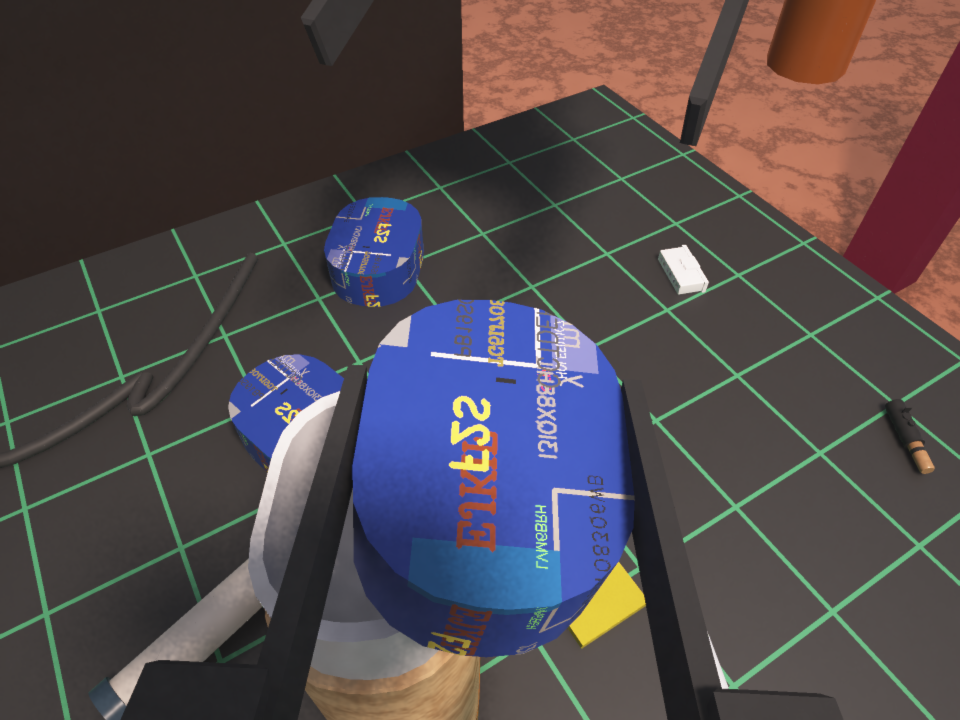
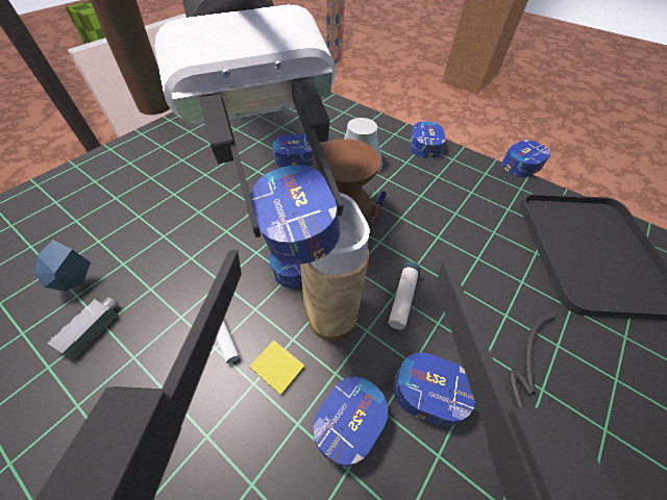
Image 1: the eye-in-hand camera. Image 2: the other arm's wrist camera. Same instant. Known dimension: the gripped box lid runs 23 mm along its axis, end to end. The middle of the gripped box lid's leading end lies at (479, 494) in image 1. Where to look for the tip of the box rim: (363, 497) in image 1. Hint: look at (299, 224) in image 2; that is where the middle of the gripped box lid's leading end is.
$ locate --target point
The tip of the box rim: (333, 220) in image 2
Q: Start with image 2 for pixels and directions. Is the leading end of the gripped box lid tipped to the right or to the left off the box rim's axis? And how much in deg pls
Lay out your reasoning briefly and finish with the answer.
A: Leading end at (299, 224)
20 mm back along its center line: (293, 203)
If it were straight, that would be at (297, 202)
The difference has a component of 4.4 px to the left
At about 1.71 px/mm, that's 4.4 / 1.71 = 2.6 mm
Its tail end leans asin(2.6 / 20) = 7° that way, so its leading end points to the right
Answer: 7° right
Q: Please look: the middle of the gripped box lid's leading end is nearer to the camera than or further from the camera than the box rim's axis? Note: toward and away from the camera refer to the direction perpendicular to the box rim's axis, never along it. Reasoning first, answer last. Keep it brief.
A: Image 2: leading end at (299, 224), box rim at (333, 220)
Image 1: leading end at (479, 494), box rim at (363, 497)
Let g be the gap along the axis, d the offset away from image 2's camera, and s the offset to the right in image 2
s ≈ -22.0 mm
In image 2 it looks -3.7 mm out along the axis: 0.68 g + 0.73 d + 0.06 s = -3.7
In image 1 it looks -5.8 mm out along the axis: 0.49 g - 0.69 d + 0.53 s = -5.8
Solving: g = 3.2 mm, d = -6.2 mm
Answer: Nearer
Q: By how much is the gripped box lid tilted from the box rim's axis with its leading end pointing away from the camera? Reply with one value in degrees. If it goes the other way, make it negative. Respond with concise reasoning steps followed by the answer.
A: Leading end at (299, 224)
20 mm back along its center line: (293, 203)
If it were straight, that would be at (297, 202)
The difference has a component of 1.0 px nearer to the camera
At about 1.2 px/mm, that's 1.0 / 1.2 = 0.8 mm
Its tail end leans asin(0.8 / 20) = 2° that way, so its leading end points further from the camera
Answer: 2
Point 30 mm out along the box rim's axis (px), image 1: (340, 410)
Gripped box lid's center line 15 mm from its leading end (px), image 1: (490, 453)
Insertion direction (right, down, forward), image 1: [0.00, 0.64, 0.77]
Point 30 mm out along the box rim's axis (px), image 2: (334, 185)
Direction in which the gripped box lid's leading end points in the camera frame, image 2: [0.10, 0.56, 0.82]
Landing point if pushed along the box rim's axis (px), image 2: (299, 228)
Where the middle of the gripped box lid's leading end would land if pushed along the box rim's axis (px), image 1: (479, 502)
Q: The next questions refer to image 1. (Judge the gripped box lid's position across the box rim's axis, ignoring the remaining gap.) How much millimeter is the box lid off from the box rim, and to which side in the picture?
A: 22.4 mm to the right
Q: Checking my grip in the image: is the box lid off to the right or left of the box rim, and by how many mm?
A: Right, 22.4 mm
